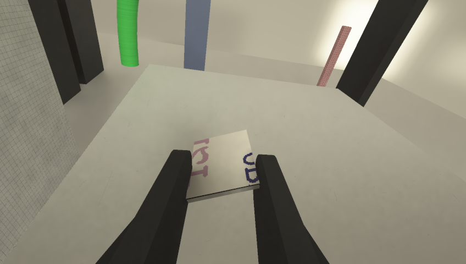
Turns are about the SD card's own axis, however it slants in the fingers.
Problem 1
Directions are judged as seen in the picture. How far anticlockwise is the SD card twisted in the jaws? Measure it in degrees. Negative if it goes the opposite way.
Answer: +17

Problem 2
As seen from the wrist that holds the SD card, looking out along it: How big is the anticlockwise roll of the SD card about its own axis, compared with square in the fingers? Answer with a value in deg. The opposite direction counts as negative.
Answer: +17
